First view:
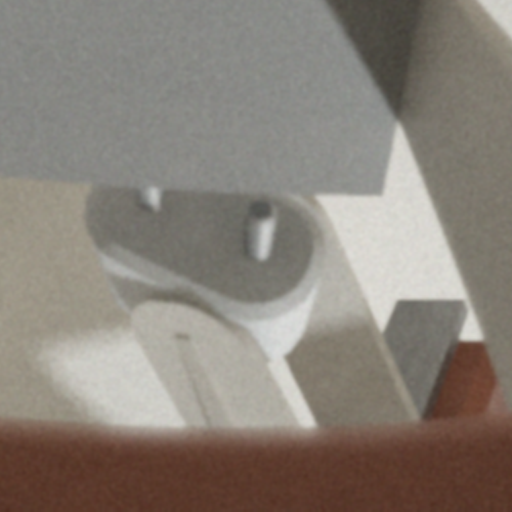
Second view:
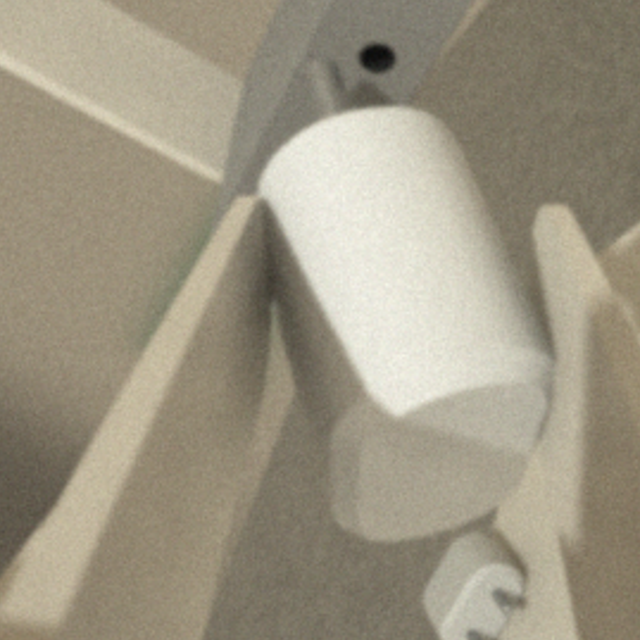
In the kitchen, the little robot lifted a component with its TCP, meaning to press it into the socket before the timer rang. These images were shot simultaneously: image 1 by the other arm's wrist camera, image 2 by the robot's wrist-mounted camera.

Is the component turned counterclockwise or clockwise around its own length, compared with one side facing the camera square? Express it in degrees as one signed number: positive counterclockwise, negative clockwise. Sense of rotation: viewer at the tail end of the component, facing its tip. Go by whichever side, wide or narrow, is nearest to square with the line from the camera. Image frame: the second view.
-11.8
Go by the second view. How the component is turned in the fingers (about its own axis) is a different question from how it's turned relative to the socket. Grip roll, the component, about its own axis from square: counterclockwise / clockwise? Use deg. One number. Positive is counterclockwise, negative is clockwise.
-1.2
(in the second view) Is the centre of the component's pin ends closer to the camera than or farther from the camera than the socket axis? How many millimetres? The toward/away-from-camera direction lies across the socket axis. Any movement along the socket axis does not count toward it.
0.7 mm closer
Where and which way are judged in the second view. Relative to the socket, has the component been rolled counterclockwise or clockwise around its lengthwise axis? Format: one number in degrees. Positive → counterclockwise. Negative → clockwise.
24.2
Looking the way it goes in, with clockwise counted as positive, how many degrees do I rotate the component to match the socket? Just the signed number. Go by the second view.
+24.2
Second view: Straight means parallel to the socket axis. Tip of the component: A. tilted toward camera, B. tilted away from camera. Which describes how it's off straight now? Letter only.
A
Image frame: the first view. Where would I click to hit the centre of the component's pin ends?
[201, 183]
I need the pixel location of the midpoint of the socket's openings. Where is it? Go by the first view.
[205, 148]
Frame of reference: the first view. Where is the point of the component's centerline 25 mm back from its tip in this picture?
[204, 246]
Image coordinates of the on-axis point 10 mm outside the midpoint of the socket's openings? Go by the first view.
[203, 196]
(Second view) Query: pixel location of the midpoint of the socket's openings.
[347, 110]
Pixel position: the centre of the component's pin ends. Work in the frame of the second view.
[321, 122]
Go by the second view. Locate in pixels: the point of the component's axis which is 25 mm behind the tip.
[375, 277]
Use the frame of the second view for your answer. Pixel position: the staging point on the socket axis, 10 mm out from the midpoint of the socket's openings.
[342, 160]
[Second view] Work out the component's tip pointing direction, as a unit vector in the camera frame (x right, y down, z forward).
[-0.31, -0.73, 0.61]
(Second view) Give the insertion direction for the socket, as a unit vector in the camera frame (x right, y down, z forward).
[0.01, -0.67, 0.74]
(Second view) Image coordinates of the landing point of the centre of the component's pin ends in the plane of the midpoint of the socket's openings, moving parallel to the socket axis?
[323, 103]
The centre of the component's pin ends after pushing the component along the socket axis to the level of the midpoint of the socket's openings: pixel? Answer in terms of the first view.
[201, 163]
